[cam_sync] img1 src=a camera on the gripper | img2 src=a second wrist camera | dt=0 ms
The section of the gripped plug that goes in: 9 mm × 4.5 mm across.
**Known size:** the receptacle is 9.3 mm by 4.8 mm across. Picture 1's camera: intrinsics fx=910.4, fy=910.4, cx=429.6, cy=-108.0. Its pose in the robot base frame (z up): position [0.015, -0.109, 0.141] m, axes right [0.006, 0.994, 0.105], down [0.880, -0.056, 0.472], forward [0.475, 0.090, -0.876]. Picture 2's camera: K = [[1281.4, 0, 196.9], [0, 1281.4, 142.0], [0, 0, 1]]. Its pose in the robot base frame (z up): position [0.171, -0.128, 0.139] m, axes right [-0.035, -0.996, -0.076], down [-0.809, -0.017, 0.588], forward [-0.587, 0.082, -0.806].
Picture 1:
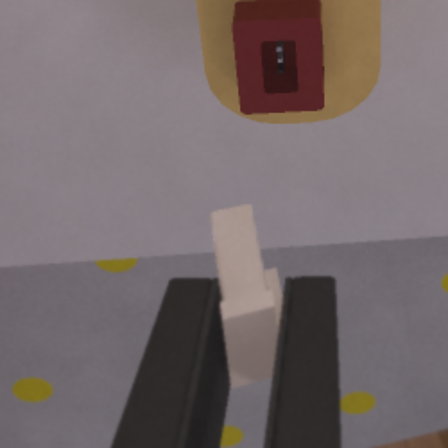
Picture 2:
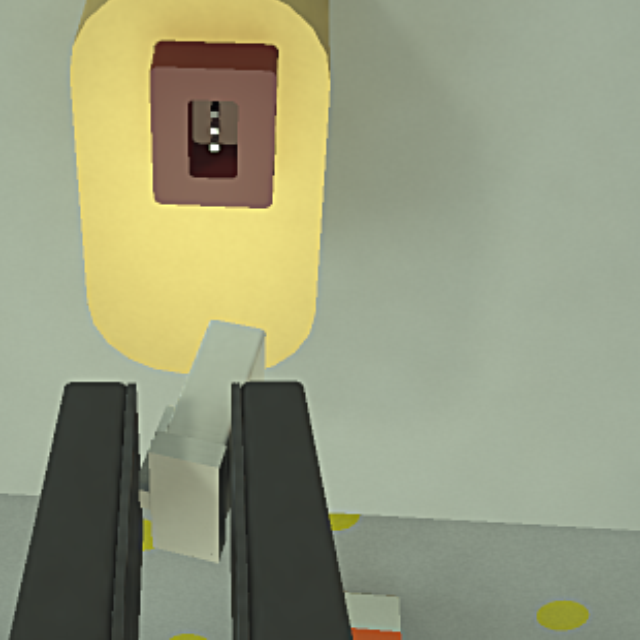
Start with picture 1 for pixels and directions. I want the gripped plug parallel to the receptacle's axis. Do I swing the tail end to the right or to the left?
left
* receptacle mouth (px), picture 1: [279, 67]
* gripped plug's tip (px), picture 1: [233, 234]
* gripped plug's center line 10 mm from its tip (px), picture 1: [246, 309]
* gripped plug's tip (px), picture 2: [237, 362]
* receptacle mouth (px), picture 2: [212, 140]
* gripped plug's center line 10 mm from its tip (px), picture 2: [202, 458]
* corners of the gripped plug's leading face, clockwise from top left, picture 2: [210, 315], [266, 327], [264, 407], [210, 395]
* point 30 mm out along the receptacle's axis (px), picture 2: [187, 363]
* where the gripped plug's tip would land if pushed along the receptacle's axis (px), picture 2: [253, 144]
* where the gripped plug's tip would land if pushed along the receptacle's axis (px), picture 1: [251, 67]
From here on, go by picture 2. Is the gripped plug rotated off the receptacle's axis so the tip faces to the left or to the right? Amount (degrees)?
right, 12 degrees
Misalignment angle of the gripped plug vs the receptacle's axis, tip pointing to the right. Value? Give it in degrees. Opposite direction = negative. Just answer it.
12
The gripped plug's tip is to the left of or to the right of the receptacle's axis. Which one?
right
